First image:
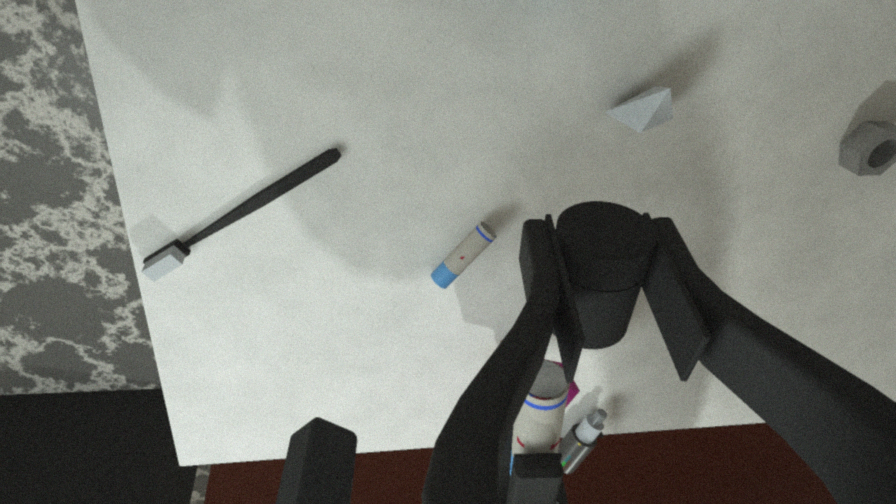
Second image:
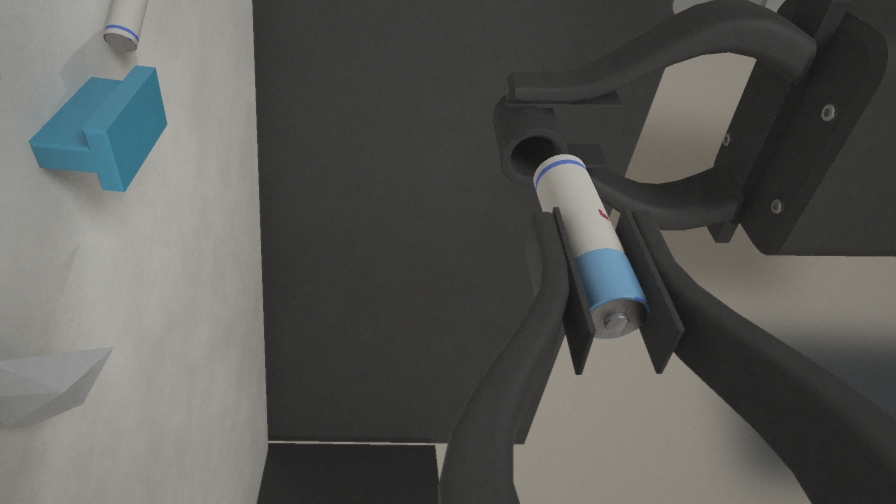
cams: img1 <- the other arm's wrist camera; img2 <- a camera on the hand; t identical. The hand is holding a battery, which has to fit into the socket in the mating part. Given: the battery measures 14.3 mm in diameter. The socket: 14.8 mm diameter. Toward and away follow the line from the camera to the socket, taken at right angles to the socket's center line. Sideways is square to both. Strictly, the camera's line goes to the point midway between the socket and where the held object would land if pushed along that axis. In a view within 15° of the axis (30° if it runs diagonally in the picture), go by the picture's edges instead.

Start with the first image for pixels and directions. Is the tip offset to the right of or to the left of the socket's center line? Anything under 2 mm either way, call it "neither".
Left

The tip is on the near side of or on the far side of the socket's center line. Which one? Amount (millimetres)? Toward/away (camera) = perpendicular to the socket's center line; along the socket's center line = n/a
Near side, 5 mm

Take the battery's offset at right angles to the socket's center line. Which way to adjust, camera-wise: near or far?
Far.

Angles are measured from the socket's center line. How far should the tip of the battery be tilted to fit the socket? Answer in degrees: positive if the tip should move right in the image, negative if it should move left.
+3°

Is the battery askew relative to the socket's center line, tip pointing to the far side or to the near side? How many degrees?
Far side, 2°
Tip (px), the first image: (543, 378)
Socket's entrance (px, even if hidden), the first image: (583, 317)
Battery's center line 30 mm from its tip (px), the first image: (535, 440)
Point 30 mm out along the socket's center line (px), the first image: (566, 388)
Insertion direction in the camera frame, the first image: [-0.01, -0.77, -0.64]
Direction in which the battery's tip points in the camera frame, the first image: [-0.04, -0.80, -0.60]
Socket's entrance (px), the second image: (534, 159)
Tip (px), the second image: (559, 175)
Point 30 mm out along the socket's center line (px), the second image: (550, 219)
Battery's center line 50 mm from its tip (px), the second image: (615, 319)
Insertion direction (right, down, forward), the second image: [-0.02, -0.68, 0.73]
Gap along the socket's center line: 21 mm
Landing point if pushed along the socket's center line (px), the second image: (546, 135)
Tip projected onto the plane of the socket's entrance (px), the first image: (553, 326)

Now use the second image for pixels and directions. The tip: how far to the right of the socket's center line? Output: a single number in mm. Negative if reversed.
5

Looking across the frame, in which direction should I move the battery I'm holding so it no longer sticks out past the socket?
To the left.

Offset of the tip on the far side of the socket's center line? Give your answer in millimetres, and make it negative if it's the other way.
-7
